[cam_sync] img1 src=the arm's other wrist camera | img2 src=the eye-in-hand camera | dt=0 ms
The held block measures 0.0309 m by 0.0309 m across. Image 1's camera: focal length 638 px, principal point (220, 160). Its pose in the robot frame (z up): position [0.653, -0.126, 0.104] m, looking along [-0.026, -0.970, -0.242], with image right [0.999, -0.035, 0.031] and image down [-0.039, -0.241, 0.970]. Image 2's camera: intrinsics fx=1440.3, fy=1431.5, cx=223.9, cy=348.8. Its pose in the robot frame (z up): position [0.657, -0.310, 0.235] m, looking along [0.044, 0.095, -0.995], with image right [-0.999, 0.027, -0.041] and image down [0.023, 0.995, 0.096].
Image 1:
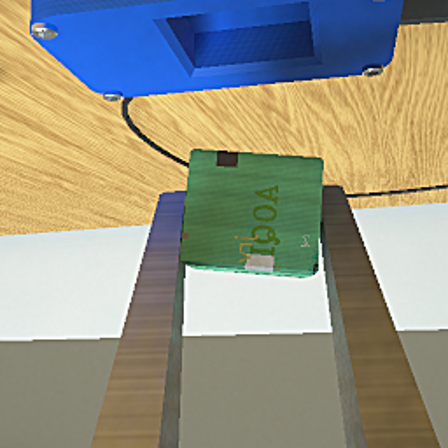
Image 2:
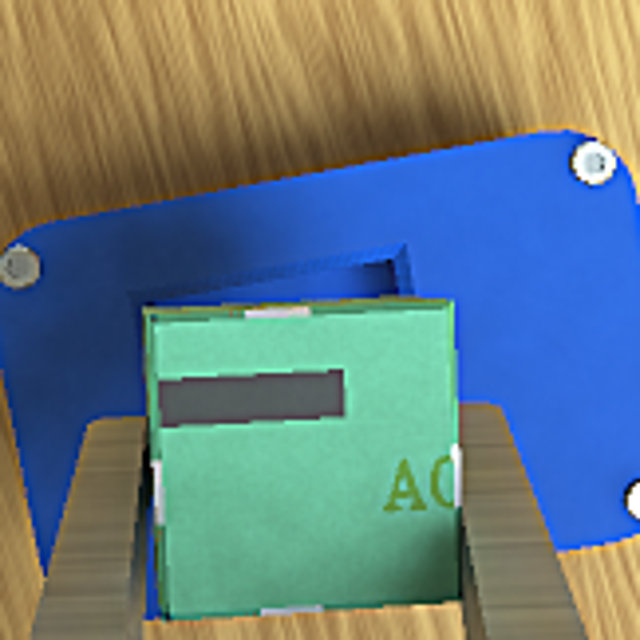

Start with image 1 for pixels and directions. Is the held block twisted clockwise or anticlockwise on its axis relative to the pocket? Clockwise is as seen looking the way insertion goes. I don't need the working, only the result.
Clockwise
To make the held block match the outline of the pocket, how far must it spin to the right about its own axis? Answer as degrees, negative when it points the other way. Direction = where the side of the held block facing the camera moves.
-7.6
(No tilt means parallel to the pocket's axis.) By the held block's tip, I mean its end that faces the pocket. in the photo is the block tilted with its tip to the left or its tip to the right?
right
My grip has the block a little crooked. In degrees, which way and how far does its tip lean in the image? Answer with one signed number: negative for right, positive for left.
-6.7°
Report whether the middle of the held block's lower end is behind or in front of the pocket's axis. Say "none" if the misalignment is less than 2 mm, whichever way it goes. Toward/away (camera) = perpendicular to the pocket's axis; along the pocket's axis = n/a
none
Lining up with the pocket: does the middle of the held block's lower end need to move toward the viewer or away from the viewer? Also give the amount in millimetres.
1.1 mm toward
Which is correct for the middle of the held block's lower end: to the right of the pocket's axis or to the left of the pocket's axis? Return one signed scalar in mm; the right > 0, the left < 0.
1.6
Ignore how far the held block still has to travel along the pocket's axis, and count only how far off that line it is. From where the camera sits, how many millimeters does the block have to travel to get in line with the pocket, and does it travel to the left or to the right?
1.6 mm, to the left
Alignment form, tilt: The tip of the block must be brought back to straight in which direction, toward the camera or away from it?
The tip must be brought back 2.2° away from the camera.
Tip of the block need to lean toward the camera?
No
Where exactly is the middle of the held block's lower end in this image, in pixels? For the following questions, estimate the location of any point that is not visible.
(256, 165)
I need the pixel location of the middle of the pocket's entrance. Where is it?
(245, 44)
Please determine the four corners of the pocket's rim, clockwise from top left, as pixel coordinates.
(162, 22), (308, 5), (315, 62), (195, 74)
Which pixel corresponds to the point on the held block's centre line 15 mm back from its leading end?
(252, 223)
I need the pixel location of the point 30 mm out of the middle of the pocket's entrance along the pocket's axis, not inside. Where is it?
(250, 153)
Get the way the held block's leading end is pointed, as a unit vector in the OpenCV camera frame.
[0.08, -0.98, 0.20]
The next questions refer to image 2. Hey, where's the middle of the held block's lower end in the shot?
(278, 432)
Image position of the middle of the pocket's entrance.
(291, 404)
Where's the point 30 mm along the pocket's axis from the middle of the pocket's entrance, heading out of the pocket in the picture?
(292, 437)
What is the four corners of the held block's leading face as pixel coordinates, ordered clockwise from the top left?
(148, 316), (395, 303), (405, 546), (161, 561)
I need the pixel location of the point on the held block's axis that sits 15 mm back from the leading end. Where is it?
(294, 447)
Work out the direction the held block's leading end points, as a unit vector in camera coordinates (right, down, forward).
[-0.07, -0.05, 1.00]
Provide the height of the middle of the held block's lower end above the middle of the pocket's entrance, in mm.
32.9
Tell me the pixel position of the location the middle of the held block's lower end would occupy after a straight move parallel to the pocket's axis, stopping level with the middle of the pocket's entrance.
(279, 396)
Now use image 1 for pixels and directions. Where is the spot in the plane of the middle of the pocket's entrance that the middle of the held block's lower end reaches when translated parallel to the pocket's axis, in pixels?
(251, 45)
